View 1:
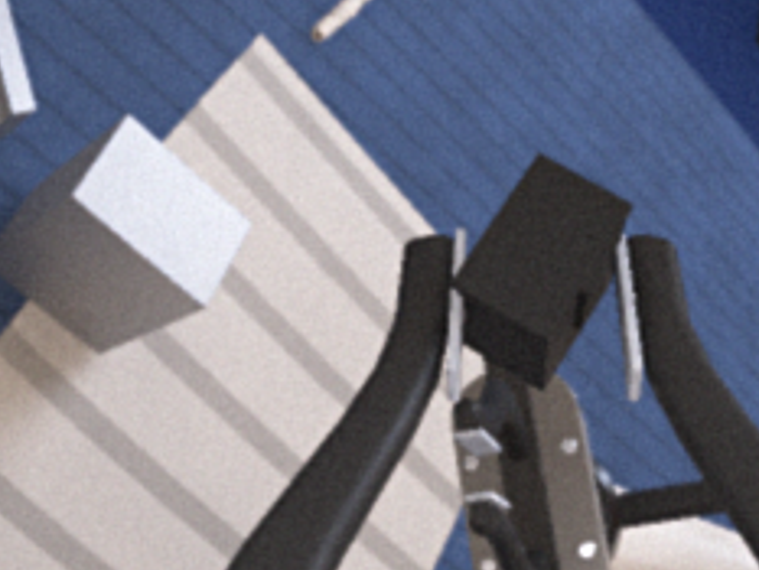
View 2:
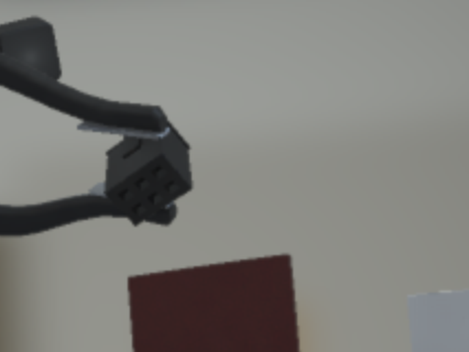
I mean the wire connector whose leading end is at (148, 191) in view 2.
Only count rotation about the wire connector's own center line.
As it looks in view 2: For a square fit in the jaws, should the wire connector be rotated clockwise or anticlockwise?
Clockwise

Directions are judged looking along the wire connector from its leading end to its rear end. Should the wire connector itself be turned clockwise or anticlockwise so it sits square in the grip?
Clockwise

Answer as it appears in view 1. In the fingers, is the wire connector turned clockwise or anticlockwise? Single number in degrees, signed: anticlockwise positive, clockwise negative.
-32
